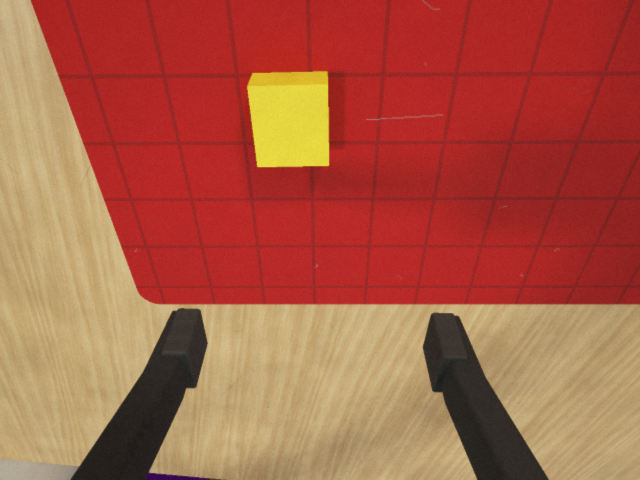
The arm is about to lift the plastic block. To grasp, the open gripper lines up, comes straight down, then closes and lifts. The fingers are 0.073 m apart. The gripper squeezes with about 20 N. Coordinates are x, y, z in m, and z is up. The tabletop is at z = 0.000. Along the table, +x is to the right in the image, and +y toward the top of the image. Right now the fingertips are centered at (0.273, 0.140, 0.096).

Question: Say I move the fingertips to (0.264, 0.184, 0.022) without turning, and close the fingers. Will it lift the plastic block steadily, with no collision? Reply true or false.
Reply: false

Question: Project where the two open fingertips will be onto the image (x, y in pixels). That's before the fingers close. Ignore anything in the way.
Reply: (202, 111) and (385, 115)

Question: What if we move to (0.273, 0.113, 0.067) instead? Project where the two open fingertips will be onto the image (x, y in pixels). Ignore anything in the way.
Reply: (229, 317) and (403, 320)

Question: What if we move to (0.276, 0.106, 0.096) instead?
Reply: (227, 386) and (421, 389)
